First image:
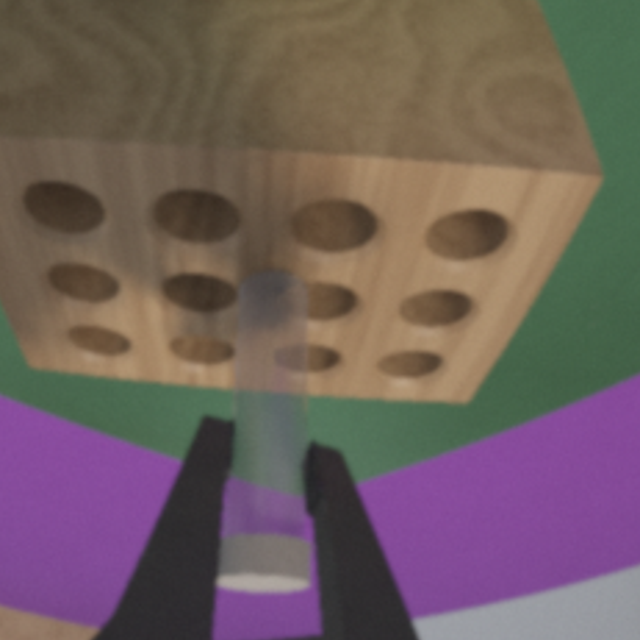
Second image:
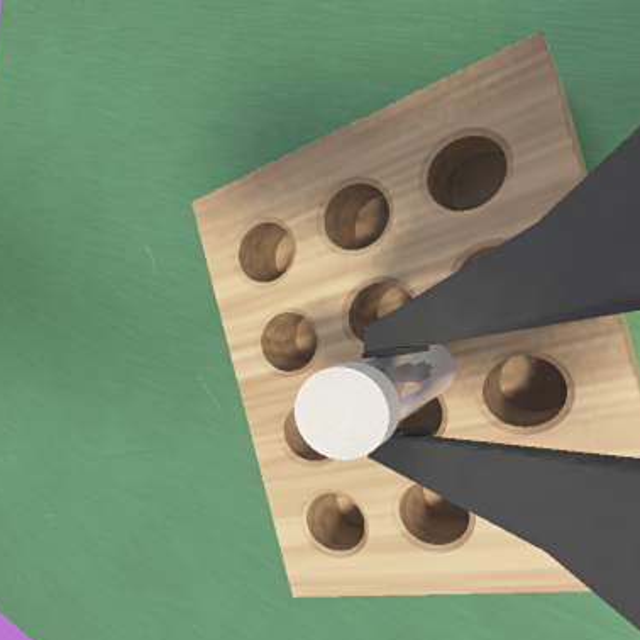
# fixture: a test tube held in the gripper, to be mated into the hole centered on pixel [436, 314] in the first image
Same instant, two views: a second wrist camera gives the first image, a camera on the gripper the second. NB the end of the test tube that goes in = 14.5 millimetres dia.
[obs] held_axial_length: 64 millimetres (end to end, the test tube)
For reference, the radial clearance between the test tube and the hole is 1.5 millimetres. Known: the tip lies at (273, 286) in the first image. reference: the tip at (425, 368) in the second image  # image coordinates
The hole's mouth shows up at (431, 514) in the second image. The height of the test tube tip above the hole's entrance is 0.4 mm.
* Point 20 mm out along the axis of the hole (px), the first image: (441, 393)
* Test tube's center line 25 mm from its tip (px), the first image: (270, 391)
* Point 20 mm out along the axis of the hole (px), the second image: (411, 536)
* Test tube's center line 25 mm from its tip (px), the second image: (398, 382)
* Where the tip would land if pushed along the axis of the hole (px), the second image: (425, 368)
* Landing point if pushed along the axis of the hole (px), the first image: (273, 284)
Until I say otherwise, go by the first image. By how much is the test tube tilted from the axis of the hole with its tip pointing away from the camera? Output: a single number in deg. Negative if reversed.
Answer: -1
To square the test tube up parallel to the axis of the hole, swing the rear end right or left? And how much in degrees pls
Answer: 2 degrees left
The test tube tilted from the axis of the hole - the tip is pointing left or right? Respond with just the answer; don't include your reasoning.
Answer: Left
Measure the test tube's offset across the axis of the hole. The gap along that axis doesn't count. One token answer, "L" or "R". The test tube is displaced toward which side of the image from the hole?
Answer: L
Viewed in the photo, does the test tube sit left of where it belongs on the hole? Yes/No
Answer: Yes
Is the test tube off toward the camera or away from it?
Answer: toward
